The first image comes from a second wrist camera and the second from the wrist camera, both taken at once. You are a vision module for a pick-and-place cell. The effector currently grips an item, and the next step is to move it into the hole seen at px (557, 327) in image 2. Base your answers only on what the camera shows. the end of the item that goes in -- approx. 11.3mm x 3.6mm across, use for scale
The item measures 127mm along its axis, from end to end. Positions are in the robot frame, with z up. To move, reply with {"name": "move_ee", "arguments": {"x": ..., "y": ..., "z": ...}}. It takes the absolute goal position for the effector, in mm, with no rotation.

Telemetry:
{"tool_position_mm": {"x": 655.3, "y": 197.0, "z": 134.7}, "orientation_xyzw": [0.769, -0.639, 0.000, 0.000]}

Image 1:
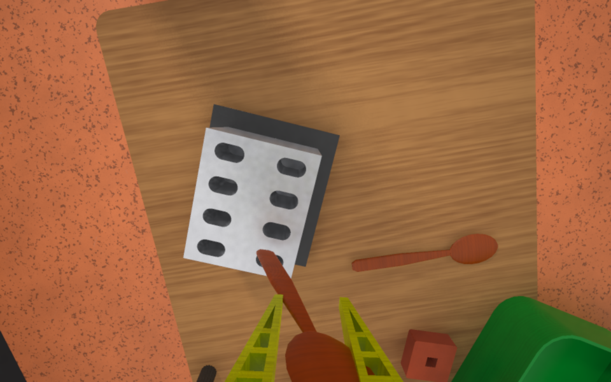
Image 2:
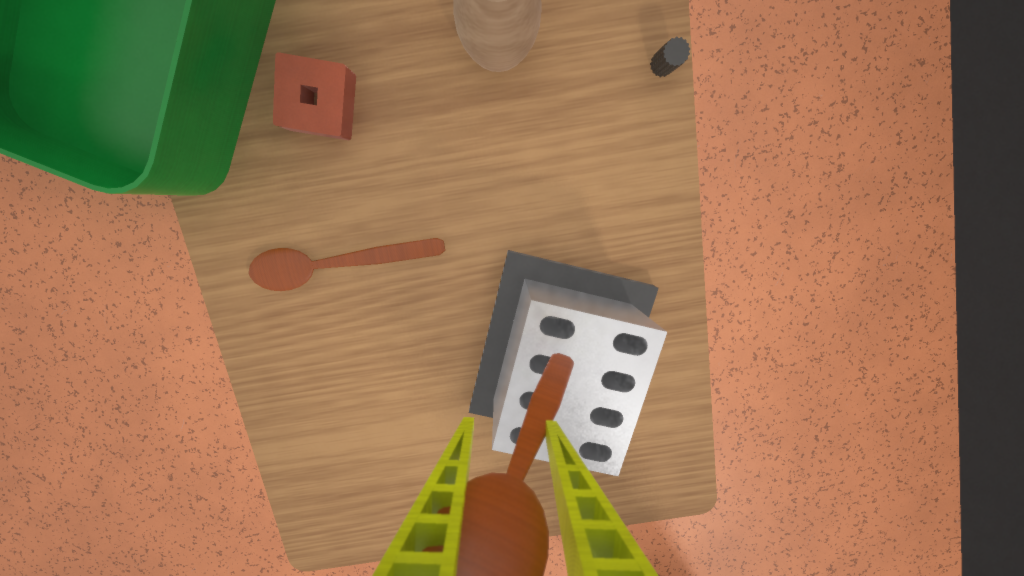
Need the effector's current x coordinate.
655.3
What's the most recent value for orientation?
[0.769, -0.639, 0.000, 0.000]
